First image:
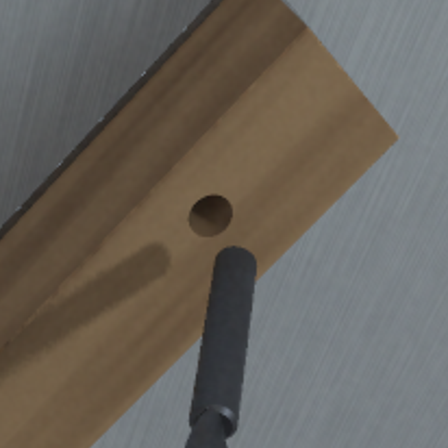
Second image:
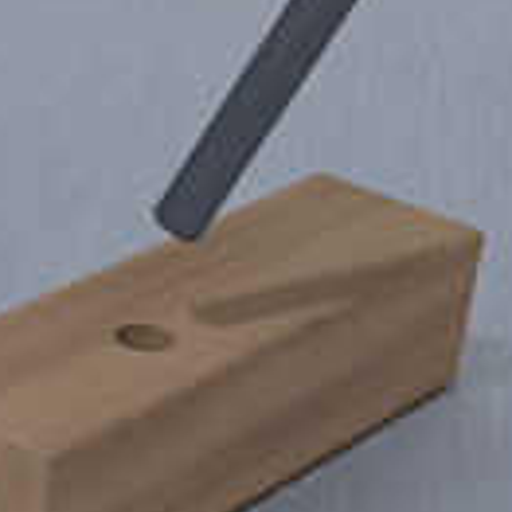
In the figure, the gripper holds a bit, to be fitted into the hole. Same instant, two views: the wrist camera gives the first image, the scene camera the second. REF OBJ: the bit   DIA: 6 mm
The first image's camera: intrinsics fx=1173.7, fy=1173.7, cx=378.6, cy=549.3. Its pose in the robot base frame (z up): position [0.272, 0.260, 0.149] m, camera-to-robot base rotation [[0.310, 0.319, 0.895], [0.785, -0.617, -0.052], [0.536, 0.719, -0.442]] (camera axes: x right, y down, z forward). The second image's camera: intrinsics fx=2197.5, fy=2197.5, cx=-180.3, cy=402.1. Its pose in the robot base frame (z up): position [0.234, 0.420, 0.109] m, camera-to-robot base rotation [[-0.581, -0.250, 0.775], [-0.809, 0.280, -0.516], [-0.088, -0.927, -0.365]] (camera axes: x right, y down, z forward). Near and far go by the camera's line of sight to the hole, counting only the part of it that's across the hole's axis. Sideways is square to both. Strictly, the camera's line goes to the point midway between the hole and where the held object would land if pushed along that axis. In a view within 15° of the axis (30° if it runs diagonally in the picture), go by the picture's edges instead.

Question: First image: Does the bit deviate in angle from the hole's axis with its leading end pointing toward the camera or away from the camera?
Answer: Away

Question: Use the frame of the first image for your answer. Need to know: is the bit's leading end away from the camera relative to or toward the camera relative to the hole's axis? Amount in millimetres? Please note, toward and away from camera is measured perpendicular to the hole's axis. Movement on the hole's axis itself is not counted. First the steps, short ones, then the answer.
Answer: The first image: leading end at (236, 262), hole at (210, 216)
The second image: leading end at (173, 229), hole at (145, 337)
Let g be the gap along the axis, d the offset away from the first image's camera, and s the offset to the right in the first image
s ≈ -0.9 mm
In the first image it looks 7.0 mm out along the axis: 0.59 g + 0.81 d = 7.0
In the second image it looks 12.0 mm out along the axis: 0.89 g + 0.32 d - 0.32 s = 12.0
Solving: g = 13.6 mm, d = -1.3 mm
Final answer: 1.3 mm toward

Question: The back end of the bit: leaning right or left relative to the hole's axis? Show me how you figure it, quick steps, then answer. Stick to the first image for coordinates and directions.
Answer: Leading end at (236, 262)
30 mm back along its center line: (216, 401)
If it were straight, that would be at (325, 386)
The difference has a component of 96.0 px left
At about 7.99 px/mm, that's 96.0 / 7.99 = 12.0 mm
Its back end leans asin(12.0 / 30) = 24° that way, so its leading end points right
Final answer: Left

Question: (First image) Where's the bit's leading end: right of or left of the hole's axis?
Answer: Left

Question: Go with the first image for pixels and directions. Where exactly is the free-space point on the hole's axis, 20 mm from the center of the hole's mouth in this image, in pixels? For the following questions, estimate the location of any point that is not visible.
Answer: (262, 288)

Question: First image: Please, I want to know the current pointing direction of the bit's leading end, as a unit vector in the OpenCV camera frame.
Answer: [0.00, -0.74, 0.67]

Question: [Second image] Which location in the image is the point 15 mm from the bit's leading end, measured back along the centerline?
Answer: (249, 112)

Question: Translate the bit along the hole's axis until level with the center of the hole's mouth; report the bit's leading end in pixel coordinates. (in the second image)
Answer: (158, 340)

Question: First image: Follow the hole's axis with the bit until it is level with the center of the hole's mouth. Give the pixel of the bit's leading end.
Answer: (202, 214)

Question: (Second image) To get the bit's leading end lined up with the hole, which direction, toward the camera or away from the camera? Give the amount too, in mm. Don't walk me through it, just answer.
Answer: 0.2 mm away

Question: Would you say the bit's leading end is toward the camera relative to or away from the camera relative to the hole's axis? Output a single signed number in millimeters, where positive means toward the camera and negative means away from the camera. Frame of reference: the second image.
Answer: 0.2
